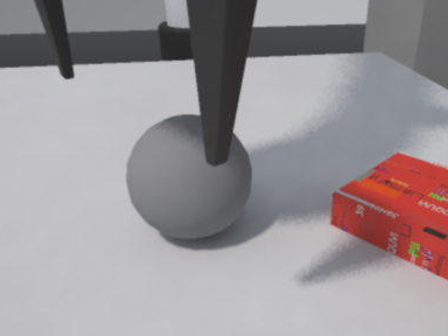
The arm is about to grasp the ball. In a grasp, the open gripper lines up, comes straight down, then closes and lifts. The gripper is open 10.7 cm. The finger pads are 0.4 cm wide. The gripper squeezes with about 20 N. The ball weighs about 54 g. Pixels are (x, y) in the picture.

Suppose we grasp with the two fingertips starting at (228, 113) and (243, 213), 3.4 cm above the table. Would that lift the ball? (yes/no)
no
